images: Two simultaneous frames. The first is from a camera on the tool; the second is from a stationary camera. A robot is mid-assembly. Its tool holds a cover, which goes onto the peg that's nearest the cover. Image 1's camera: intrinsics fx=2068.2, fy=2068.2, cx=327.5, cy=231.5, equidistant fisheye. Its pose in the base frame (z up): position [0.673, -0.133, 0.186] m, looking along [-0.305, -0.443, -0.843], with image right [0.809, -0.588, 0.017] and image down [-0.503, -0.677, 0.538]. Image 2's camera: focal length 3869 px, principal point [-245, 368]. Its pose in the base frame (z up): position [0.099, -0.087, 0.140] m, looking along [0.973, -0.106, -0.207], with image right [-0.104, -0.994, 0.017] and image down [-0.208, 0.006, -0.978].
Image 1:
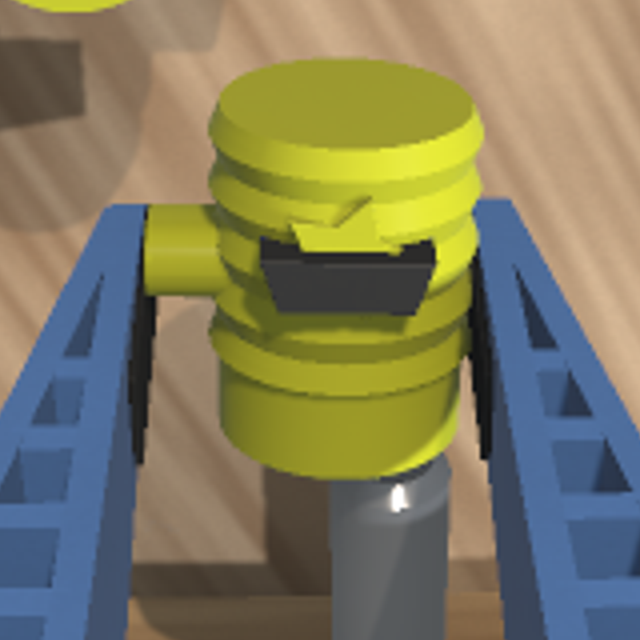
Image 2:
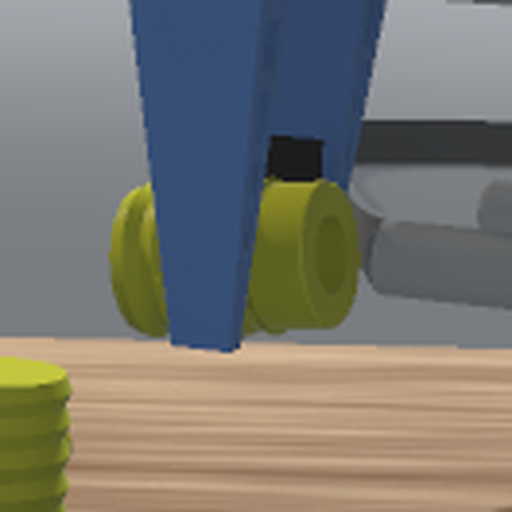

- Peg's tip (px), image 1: [390, 456]
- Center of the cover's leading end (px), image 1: [338, 419]
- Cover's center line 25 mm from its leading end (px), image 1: [345, 147]
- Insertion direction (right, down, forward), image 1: [0.01, 0.84, 0.54]
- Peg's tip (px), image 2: [374, 256]
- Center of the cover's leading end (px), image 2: [331, 254]
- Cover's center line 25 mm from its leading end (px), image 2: [167, 259]
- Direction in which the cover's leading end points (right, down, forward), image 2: [0.85, -0.01, -0.53]
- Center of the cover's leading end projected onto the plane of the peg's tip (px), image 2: [362, 258]
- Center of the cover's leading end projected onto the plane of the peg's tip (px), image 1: [338, 460]

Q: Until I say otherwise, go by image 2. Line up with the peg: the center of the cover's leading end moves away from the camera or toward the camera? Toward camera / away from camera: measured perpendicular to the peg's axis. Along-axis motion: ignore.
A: Away

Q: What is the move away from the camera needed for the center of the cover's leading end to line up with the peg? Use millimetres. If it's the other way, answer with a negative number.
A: 4.5

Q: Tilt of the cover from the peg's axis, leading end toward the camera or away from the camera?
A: Toward

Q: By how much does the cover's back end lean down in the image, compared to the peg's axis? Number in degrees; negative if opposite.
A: 7

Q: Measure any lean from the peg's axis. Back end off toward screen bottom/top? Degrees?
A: Toward screen bottom, 7°

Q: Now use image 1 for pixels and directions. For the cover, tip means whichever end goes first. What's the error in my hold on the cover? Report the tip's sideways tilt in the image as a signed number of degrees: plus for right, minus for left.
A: -2°
